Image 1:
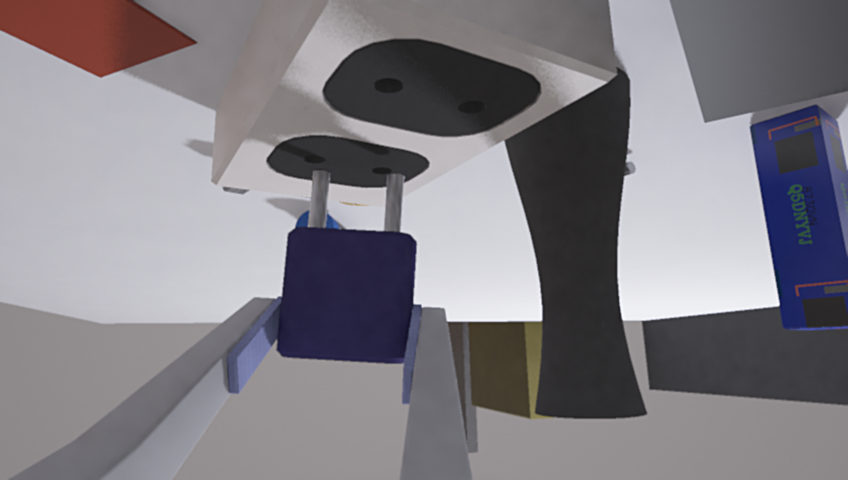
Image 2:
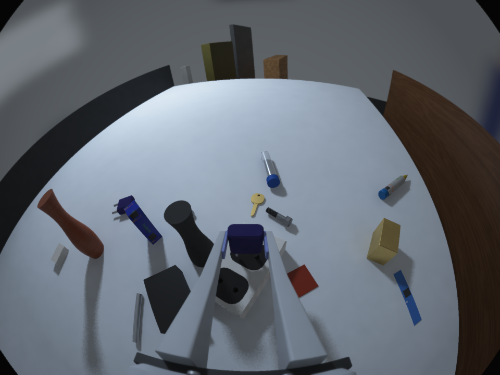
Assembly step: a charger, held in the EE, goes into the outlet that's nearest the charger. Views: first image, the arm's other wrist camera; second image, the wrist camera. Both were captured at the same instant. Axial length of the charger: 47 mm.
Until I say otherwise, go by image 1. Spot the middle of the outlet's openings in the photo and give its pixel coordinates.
[349, 165]
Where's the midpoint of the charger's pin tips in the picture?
[358, 172]
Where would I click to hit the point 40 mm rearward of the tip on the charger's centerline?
[346, 331]
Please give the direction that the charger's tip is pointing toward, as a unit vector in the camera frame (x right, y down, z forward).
[0.06, -0.99, 0.16]
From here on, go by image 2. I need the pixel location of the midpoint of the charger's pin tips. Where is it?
[246, 255]
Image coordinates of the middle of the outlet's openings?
[249, 253]
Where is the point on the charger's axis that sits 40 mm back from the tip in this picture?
[245, 234]
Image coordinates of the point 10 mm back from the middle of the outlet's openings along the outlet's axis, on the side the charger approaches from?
[248, 249]
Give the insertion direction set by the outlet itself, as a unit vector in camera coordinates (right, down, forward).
[0.08, 0.70, 0.71]
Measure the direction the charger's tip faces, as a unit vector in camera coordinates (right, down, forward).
[0.00, 0.74, 0.67]
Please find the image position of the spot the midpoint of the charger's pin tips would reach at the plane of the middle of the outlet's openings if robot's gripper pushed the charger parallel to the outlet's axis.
[246, 256]
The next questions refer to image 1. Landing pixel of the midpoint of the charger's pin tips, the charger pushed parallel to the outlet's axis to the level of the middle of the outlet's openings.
[358, 160]
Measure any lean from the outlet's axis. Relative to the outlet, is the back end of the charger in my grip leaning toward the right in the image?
No
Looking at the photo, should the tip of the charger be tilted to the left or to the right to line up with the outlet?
To the left.
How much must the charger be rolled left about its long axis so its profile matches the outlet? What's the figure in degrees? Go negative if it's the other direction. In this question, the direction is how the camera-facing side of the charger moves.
-31
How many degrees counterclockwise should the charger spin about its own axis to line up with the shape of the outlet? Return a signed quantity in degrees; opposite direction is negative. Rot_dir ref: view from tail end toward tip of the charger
-31
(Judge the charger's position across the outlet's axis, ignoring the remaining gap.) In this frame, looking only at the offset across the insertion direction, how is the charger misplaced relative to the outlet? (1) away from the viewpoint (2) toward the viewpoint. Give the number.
2
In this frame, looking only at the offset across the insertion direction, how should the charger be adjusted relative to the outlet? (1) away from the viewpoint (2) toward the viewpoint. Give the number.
1
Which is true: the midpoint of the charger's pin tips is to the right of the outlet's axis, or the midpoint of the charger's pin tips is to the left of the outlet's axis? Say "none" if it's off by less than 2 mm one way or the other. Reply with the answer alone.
right
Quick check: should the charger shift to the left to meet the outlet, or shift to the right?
It should shift to the left.
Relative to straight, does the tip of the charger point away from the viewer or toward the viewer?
toward
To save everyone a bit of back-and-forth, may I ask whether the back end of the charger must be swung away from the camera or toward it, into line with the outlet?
Toward
